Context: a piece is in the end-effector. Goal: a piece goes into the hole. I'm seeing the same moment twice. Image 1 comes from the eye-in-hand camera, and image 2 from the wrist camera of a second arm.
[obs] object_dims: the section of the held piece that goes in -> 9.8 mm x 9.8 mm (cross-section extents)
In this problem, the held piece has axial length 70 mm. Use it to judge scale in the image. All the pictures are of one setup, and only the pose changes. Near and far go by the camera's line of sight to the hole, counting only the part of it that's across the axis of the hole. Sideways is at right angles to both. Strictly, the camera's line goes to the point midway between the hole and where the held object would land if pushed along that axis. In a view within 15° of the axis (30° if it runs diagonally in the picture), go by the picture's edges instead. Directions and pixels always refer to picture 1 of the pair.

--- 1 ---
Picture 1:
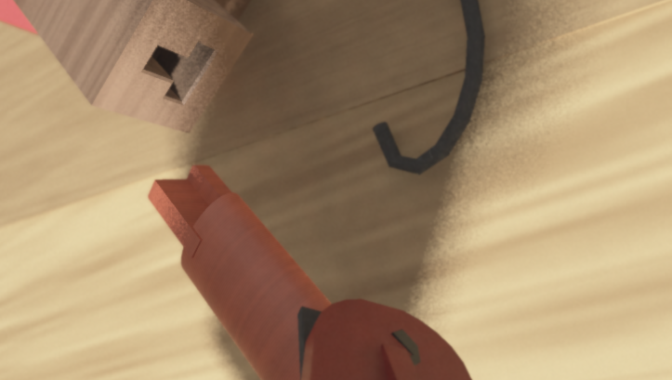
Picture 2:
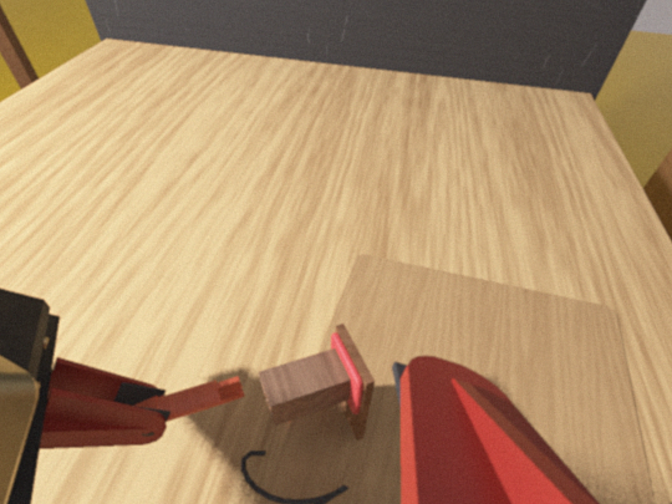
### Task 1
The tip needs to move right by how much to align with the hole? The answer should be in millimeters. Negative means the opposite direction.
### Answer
13.0

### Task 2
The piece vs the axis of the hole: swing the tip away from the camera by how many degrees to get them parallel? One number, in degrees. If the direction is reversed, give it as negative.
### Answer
0

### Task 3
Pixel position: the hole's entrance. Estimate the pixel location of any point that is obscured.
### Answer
(176, 68)

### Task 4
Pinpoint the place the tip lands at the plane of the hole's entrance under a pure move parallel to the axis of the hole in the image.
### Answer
(146, 151)

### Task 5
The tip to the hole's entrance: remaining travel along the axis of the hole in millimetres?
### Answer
10.2 mm

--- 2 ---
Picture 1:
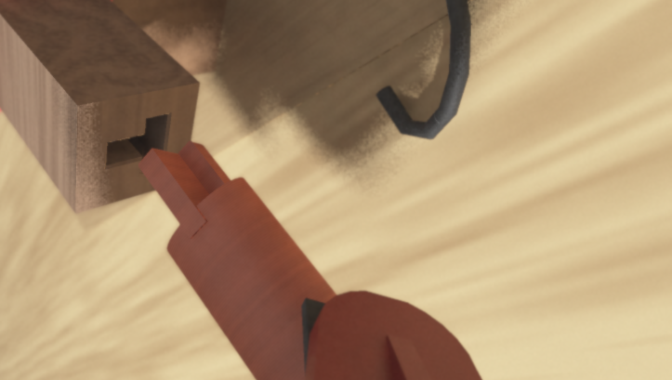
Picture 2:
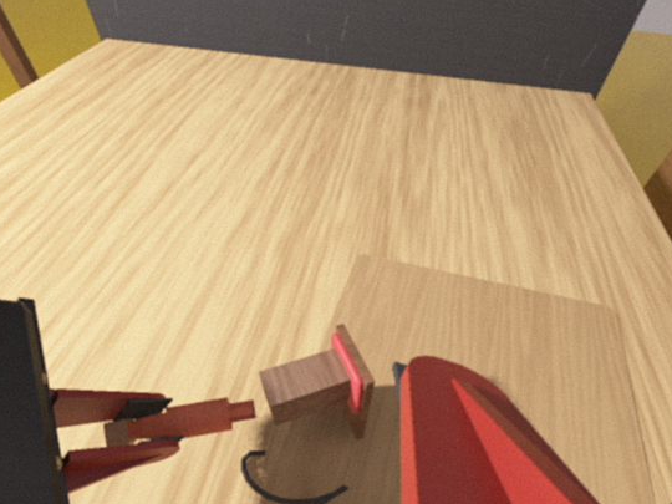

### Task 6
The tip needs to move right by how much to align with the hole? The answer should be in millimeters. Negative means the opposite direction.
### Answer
-1.9

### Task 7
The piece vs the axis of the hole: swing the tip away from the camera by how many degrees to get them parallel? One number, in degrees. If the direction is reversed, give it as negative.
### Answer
11

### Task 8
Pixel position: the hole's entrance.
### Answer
(137, 148)

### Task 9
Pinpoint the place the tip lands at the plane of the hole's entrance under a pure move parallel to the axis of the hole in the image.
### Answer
(140, 133)

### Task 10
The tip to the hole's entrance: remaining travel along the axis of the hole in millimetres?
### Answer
7.8 mm

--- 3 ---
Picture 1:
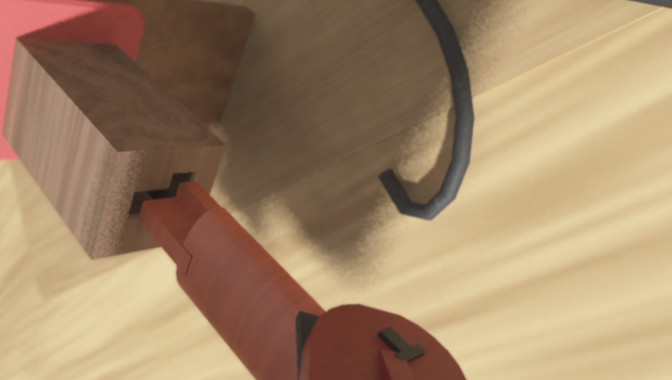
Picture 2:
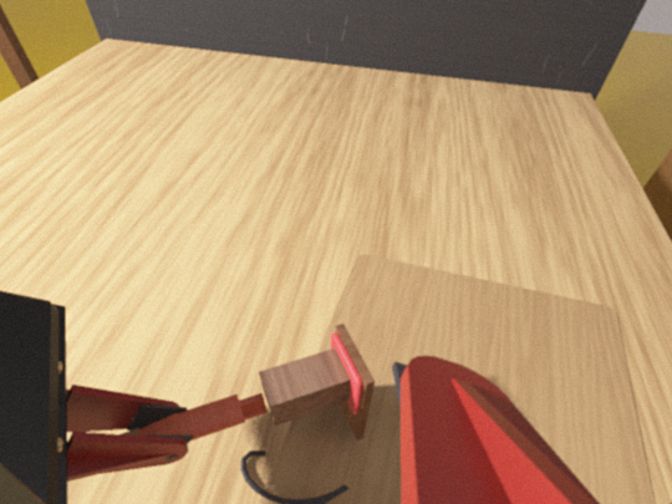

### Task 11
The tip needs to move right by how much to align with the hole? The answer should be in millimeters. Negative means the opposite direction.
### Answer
0.0

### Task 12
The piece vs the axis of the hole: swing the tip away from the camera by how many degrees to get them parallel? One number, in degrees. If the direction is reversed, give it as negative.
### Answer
0

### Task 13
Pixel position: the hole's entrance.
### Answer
(160, 201)

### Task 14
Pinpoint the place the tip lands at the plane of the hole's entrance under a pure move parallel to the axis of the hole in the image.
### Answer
(160, 201)

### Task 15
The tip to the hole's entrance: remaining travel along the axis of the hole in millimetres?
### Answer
1.4 mm

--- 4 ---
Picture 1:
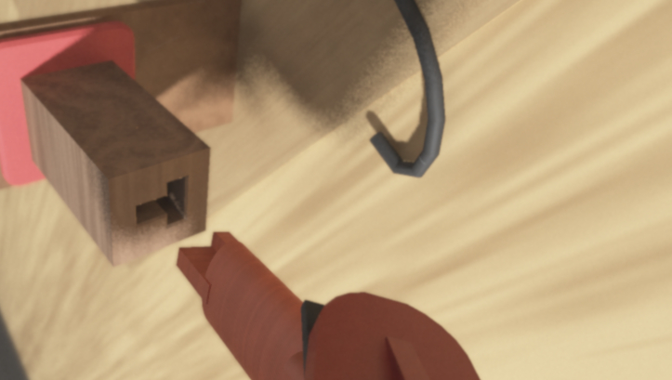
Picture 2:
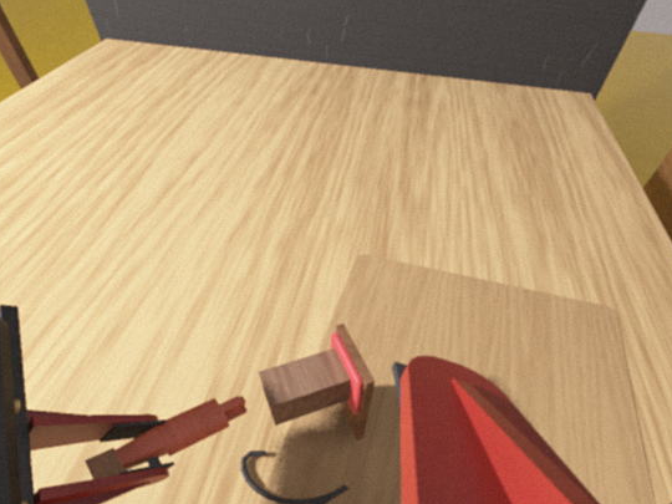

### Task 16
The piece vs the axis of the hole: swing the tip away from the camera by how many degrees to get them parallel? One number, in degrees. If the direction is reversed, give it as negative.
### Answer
-18

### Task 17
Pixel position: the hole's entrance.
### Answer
(162, 207)

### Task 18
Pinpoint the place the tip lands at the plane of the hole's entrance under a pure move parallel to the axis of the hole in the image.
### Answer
(169, 220)

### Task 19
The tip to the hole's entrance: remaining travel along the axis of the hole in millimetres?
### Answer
11.5 mm

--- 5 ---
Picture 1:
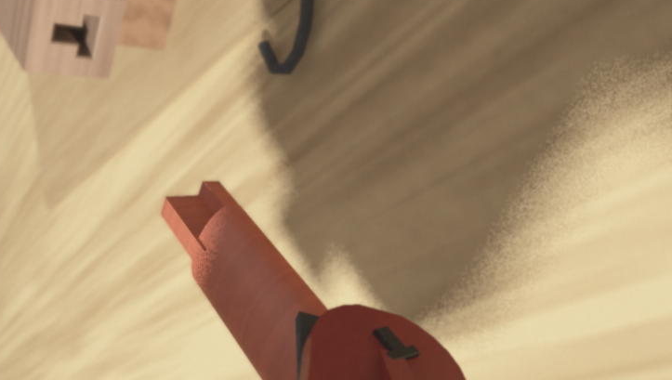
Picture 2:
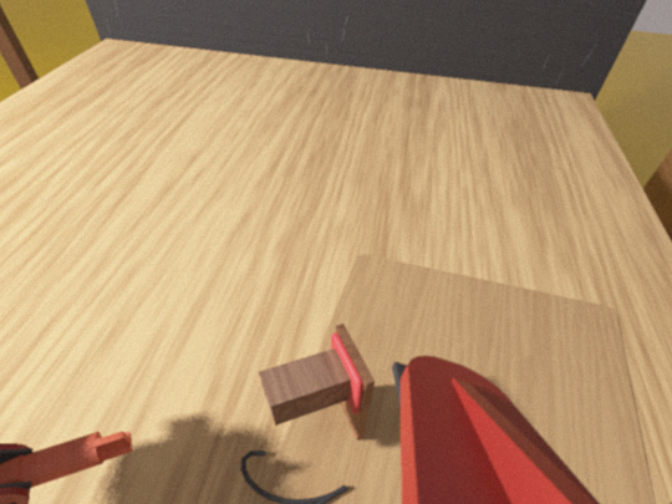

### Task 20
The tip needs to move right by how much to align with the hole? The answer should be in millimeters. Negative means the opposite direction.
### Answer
2.2

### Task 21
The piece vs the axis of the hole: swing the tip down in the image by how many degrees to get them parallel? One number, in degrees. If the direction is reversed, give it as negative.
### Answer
0

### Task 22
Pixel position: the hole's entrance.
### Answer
(75, 35)

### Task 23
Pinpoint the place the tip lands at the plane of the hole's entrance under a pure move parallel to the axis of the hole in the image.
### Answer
(69, 46)

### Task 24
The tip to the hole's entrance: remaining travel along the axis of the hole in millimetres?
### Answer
66.3 mm
